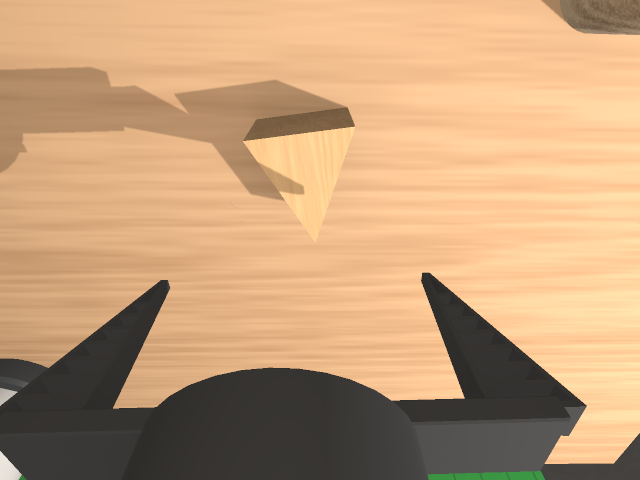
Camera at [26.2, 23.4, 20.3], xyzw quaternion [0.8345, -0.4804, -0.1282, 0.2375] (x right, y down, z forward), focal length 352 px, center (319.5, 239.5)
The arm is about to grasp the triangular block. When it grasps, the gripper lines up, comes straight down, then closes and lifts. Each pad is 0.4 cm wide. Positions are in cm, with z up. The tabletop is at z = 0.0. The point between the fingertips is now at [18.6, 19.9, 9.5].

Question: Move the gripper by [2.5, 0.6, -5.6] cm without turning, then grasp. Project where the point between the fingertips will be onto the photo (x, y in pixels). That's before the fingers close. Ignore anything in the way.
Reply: [313, 168]

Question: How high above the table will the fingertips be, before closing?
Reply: 3.9 cm

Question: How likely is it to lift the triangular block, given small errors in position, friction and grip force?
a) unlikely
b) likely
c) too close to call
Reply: b
